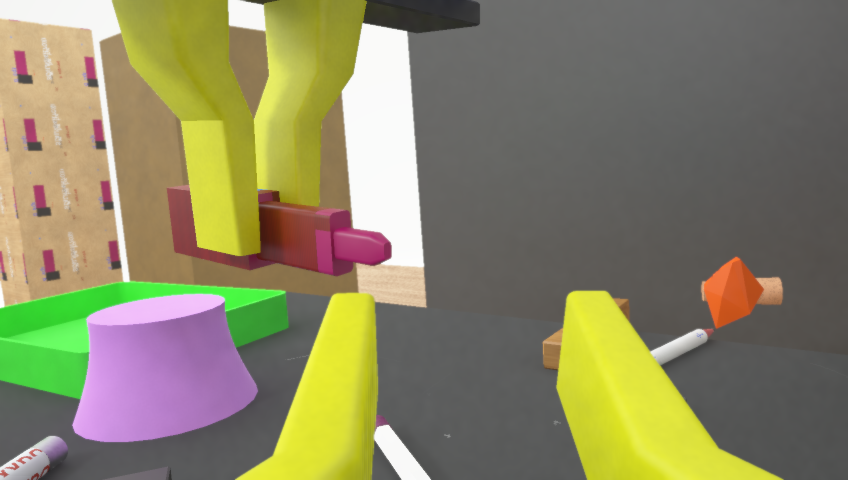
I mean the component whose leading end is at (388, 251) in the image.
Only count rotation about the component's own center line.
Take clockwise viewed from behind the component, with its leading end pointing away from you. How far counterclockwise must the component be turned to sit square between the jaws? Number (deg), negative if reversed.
+3
